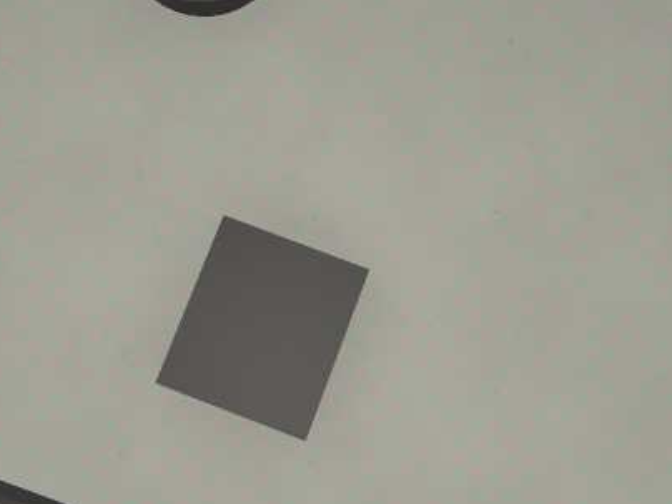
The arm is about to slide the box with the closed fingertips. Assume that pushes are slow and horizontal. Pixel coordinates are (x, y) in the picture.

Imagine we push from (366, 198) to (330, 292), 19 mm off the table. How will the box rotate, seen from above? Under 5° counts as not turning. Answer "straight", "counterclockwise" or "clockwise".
clockwise
